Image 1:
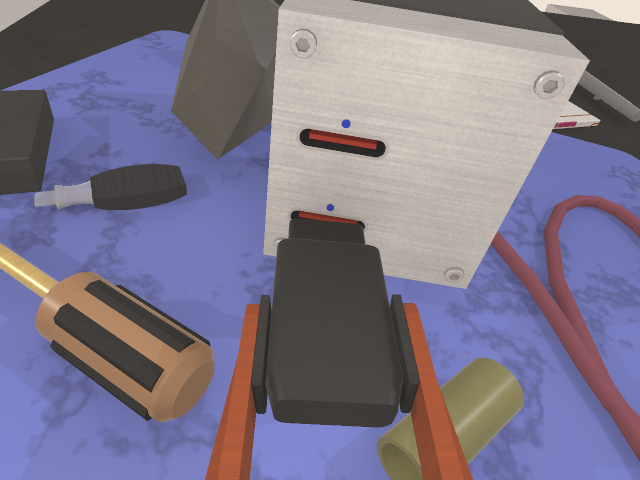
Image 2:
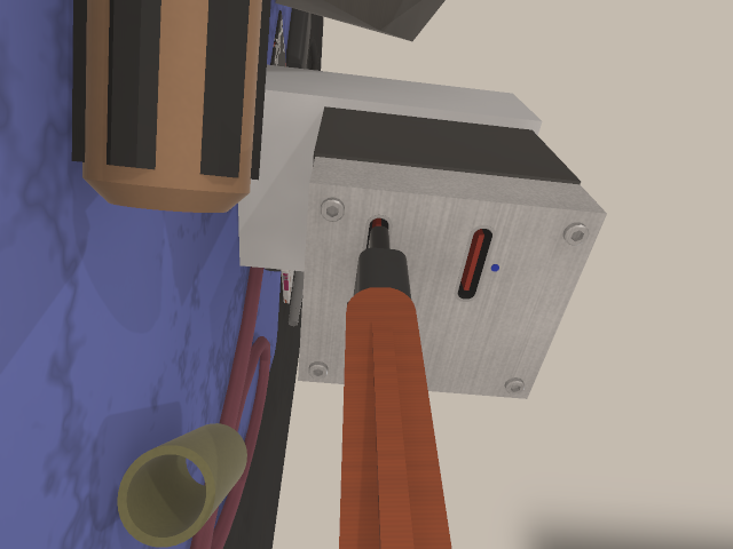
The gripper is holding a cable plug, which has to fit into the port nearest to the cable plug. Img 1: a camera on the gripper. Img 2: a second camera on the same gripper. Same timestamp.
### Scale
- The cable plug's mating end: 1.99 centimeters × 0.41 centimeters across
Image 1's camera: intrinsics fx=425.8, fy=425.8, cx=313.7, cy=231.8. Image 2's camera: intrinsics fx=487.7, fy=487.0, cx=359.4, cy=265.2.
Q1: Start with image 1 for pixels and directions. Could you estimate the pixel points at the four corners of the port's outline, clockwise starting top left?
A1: (291, 209), (366, 221), (362, 234), (290, 221)
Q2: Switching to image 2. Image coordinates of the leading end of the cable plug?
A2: (374, 259)
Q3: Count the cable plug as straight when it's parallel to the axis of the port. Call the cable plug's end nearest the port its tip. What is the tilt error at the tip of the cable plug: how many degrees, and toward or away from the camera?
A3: 7° toward the camera
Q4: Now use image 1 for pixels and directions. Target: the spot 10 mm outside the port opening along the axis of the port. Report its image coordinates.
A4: (324, 246)
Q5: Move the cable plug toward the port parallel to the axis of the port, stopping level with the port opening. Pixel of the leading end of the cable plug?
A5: (326, 221)
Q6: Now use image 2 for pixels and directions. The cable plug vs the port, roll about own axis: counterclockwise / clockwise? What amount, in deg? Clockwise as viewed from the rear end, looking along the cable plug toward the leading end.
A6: 0 deg
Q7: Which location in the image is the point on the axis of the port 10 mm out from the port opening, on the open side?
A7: (375, 279)
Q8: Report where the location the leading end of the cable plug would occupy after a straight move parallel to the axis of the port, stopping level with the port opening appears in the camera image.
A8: (374, 255)
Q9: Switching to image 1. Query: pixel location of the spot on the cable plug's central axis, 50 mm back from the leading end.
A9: (335, 406)
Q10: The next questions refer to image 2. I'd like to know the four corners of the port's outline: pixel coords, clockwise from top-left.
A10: (370, 217), (390, 219), (378, 291), (360, 289)
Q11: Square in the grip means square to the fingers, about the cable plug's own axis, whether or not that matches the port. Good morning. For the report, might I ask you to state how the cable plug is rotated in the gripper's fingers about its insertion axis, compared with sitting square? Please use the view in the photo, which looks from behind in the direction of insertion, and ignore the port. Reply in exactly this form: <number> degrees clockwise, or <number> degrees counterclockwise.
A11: 7 degrees clockwise
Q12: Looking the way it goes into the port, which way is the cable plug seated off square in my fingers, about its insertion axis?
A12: Clockwise
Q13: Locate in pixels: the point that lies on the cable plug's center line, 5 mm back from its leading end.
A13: (375, 273)
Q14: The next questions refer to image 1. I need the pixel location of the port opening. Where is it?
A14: (327, 221)
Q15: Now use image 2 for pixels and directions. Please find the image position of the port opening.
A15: (374, 255)
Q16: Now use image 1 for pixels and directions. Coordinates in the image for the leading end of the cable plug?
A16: (326, 226)
